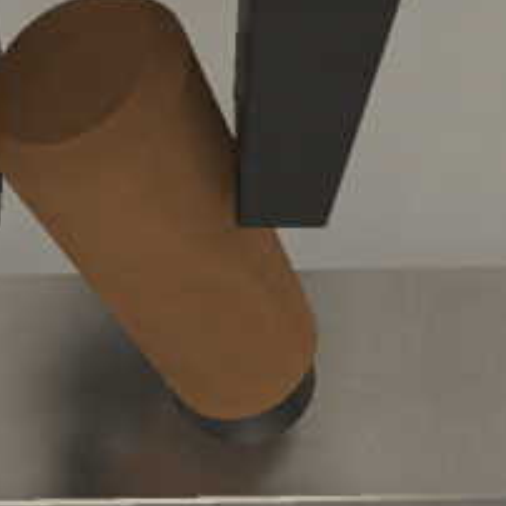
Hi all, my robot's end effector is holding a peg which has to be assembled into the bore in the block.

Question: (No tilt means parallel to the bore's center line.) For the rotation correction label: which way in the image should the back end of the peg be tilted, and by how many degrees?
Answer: Right, 20°

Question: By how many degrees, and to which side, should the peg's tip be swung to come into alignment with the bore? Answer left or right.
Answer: 20 degrees, left

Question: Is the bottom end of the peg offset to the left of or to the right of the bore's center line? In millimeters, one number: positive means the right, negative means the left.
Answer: 0.4

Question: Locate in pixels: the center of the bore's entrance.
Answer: (241, 376)

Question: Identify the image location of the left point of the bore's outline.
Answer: (167, 370)

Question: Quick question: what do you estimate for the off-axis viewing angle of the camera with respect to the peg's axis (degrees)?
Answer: 35°

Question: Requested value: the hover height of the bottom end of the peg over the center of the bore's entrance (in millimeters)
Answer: 6.6 mm

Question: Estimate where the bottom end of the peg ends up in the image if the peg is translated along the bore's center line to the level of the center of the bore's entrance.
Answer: (243, 385)

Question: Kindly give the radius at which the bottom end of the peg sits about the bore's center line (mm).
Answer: 1.2 mm
